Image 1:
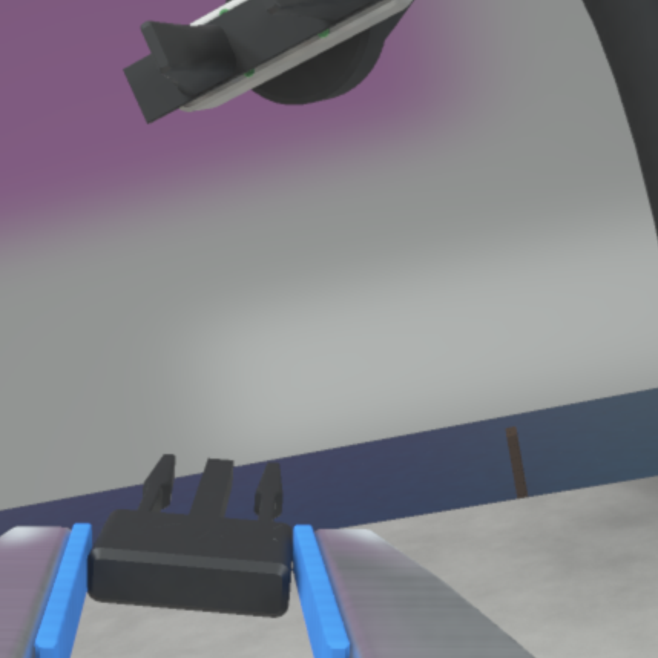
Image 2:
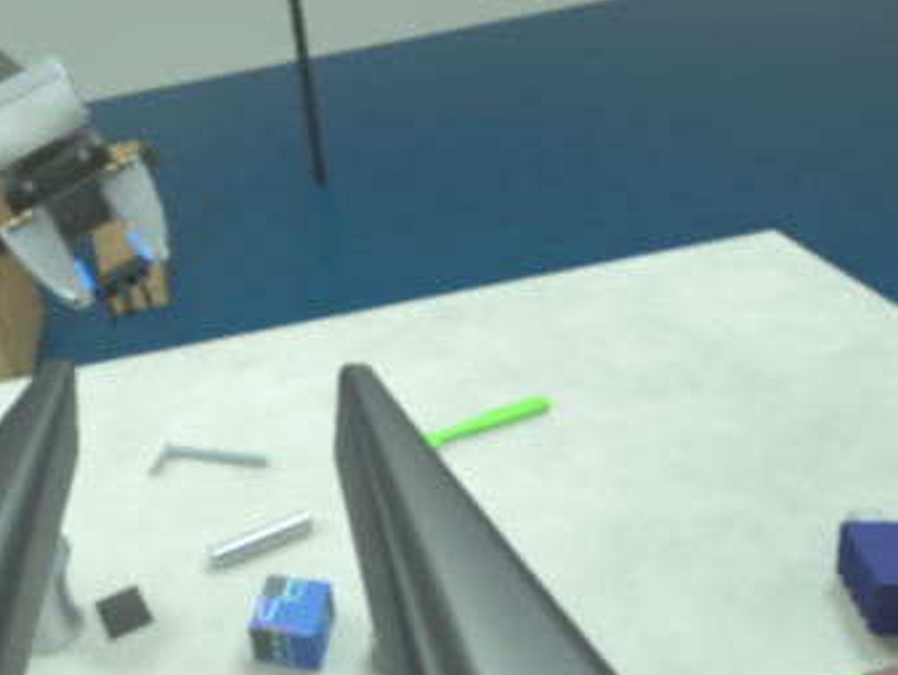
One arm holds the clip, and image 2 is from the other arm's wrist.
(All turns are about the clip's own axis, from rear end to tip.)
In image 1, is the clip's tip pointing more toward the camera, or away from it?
away
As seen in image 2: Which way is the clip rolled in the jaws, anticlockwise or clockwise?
anticlockwise
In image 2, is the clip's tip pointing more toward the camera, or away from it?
toward
